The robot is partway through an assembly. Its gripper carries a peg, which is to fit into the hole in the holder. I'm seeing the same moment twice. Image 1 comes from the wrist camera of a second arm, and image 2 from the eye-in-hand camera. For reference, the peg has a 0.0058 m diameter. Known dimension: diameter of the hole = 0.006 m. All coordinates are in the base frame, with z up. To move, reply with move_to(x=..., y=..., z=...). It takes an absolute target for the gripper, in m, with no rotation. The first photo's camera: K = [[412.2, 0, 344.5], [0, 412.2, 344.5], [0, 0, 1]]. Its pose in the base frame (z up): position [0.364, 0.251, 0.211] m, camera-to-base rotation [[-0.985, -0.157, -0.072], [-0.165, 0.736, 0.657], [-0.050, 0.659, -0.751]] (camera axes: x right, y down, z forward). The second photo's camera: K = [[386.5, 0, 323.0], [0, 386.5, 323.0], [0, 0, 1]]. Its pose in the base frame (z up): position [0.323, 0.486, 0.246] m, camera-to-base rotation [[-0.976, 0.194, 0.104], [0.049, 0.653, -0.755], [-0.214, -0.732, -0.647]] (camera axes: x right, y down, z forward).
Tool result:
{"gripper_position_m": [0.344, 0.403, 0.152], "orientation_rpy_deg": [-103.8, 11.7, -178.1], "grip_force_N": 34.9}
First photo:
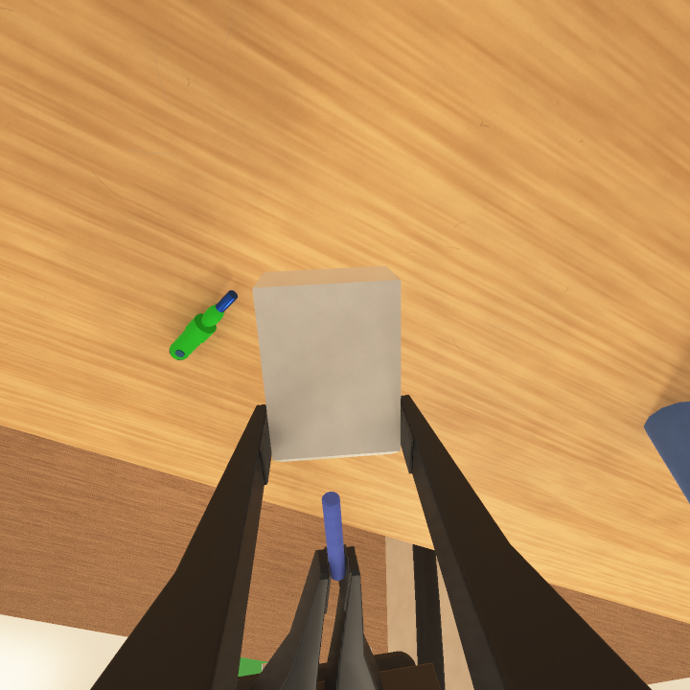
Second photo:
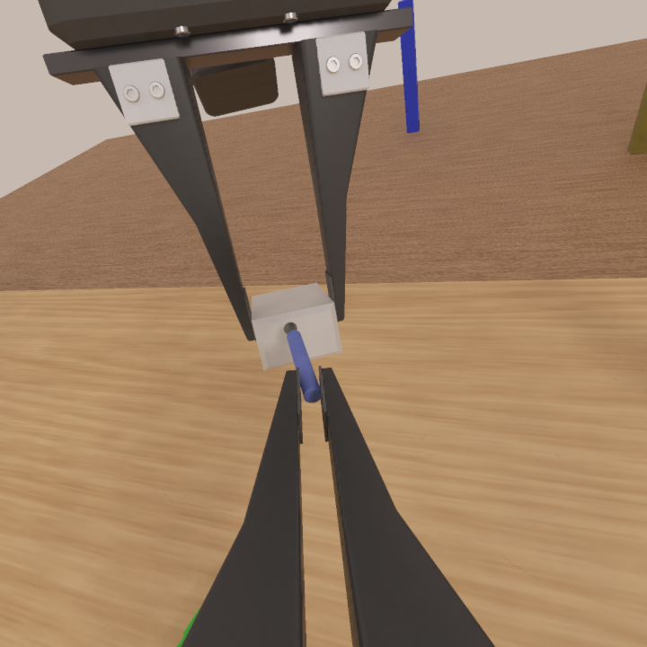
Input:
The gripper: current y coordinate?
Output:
0.403 m
